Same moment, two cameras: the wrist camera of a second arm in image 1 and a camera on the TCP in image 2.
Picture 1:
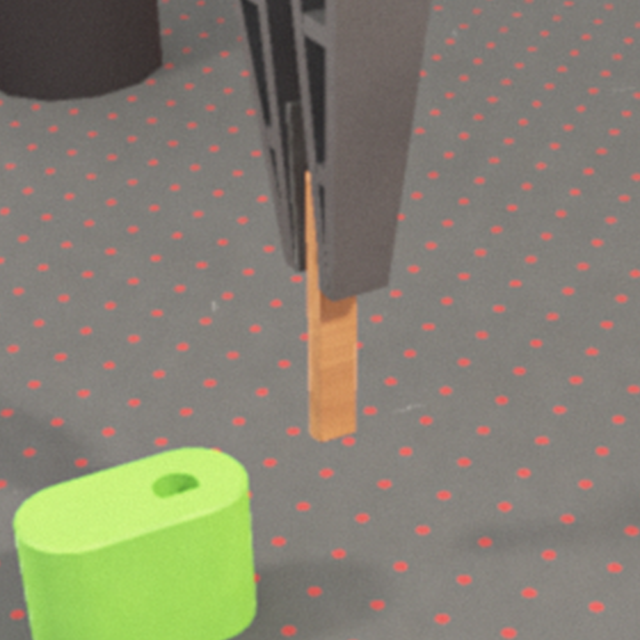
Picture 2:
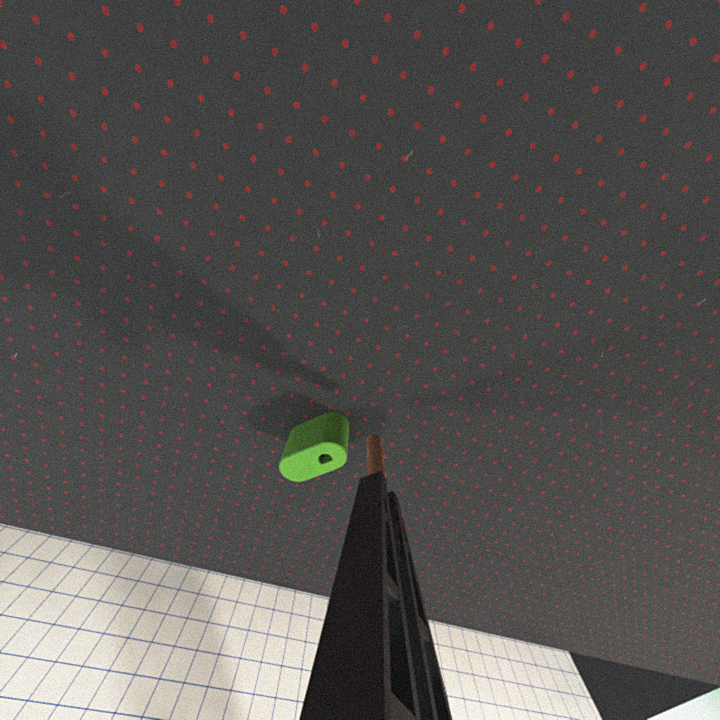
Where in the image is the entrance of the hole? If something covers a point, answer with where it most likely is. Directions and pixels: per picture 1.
(175, 486)

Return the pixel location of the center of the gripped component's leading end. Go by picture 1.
(332, 432)

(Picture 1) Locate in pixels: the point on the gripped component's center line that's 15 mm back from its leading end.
(332, 367)

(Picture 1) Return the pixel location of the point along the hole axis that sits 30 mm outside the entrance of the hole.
(162, 348)

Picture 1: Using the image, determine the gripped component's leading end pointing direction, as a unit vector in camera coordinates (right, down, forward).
[0.06, 0.73, 0.68]

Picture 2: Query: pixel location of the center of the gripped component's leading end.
(373, 439)

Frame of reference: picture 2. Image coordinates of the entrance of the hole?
(325, 459)

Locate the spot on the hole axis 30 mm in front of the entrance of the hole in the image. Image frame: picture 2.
(318, 501)

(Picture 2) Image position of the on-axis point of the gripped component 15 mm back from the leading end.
(375, 458)

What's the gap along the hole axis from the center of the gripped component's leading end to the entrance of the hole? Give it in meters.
0.0002 m

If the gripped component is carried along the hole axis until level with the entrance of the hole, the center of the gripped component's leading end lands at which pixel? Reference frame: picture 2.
(373, 438)

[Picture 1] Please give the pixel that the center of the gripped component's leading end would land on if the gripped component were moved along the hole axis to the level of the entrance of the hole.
(332, 433)

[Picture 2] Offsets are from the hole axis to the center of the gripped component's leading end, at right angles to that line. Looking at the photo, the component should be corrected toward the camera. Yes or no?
No

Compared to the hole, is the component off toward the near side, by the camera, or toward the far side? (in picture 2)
Toward the near side, 18.6 mm.

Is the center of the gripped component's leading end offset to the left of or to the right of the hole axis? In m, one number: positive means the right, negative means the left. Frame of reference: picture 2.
+0.0292

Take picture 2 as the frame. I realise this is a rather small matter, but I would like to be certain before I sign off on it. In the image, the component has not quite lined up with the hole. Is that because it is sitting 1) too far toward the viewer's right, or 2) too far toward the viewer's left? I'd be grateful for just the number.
1
